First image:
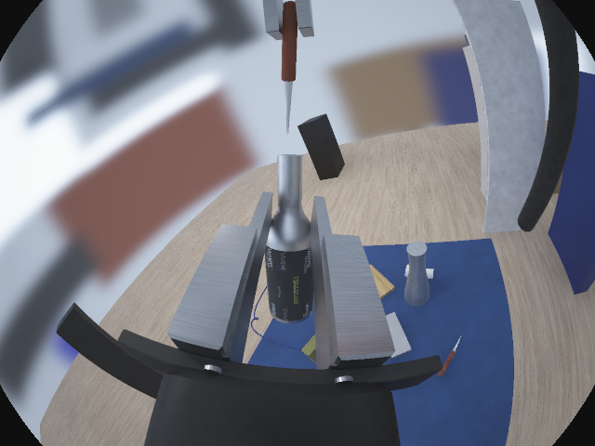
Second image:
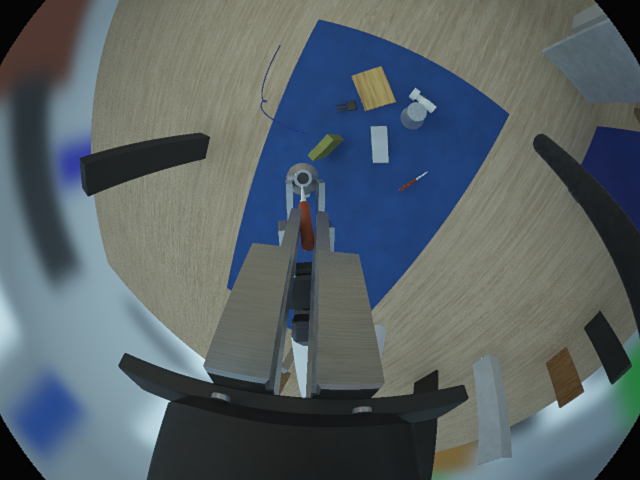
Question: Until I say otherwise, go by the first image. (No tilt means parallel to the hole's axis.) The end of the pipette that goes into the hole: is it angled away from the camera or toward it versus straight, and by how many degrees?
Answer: Away from the camera, 24°
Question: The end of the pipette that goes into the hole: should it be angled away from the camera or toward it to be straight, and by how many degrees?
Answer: Toward the camera, 24°
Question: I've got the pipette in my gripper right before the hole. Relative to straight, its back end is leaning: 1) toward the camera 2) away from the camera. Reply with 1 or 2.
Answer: 1
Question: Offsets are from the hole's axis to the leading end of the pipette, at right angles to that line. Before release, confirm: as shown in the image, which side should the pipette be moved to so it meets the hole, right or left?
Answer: Right
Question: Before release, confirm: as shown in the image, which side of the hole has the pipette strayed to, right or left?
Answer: Left
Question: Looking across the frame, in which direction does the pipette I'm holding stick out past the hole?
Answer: To the left.
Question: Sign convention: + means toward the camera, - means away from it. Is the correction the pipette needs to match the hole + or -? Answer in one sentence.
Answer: The correction is -.
